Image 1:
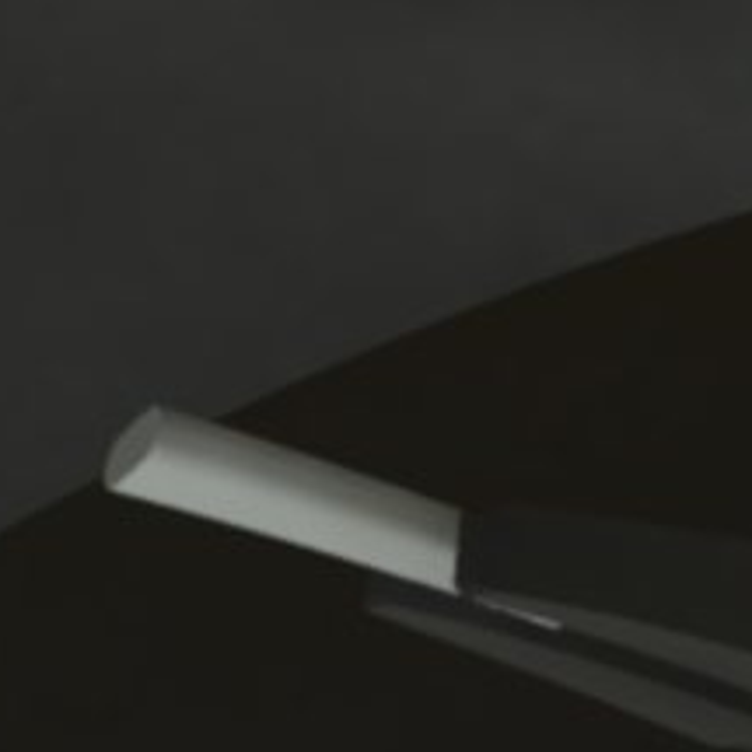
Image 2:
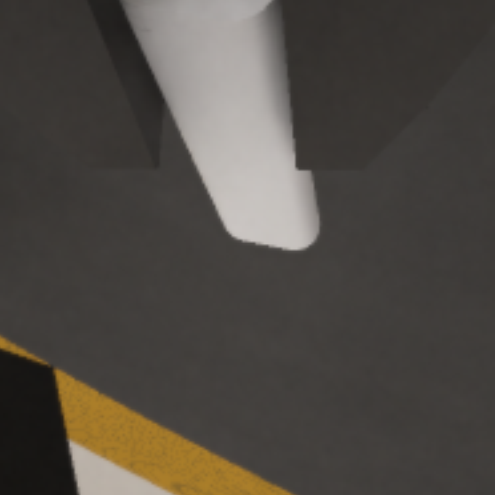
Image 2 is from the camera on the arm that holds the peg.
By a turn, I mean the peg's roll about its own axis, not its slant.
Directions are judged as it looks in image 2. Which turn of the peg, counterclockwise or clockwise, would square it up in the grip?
counterclockwise

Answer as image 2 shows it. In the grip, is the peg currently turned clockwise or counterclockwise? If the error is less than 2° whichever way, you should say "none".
clockwise

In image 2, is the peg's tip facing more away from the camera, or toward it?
away

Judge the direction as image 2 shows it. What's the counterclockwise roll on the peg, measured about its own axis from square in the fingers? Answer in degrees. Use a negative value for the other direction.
-12.0
